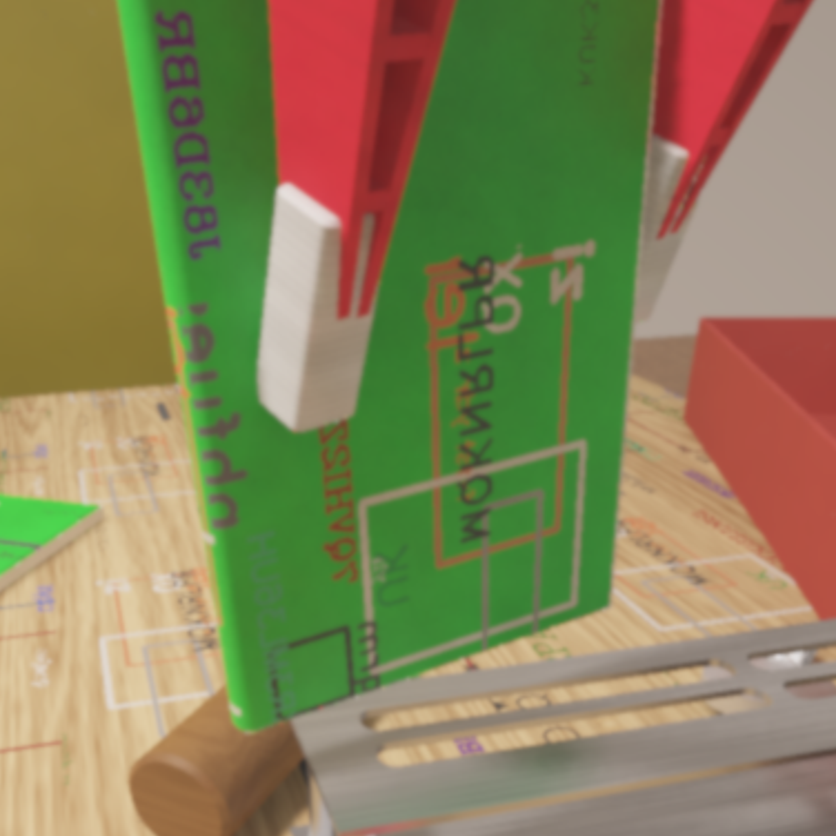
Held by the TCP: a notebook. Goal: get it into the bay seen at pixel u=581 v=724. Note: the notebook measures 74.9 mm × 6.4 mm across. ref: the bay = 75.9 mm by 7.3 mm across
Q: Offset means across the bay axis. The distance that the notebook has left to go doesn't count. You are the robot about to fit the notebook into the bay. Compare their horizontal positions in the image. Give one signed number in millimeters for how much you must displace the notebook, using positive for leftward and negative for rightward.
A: -26.5 mm

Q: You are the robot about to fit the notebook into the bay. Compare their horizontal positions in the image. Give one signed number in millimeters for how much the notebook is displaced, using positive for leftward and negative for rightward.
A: +26.5 mm

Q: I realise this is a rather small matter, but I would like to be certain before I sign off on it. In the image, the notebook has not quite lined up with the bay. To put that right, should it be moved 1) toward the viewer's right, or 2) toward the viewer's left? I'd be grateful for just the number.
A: 1

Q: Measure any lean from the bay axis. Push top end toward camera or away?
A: away

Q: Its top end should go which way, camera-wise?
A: Away from the camera.

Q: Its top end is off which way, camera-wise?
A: Toward the camera.

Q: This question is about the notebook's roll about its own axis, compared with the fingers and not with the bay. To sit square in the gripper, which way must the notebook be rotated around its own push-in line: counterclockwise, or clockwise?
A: It must be rotated counterclockwise, by 12 degrees.

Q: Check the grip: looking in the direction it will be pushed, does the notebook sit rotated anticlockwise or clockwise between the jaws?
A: It sits rotated clockwise between the jaws.

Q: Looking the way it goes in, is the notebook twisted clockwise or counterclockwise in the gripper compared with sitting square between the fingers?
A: It's twisted clockwise in the gripper.

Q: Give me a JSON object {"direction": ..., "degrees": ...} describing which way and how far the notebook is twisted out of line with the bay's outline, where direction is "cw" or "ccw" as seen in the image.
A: {"direction": "ccw", "degrees": 13}

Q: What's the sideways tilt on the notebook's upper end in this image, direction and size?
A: Left, 3°

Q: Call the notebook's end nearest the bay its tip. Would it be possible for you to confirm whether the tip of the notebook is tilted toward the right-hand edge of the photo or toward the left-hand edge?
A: It is tilted toward the right-hand edge.

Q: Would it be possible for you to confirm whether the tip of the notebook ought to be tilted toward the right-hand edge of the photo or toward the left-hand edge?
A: It ought to be tilted toward the left-hand edge.
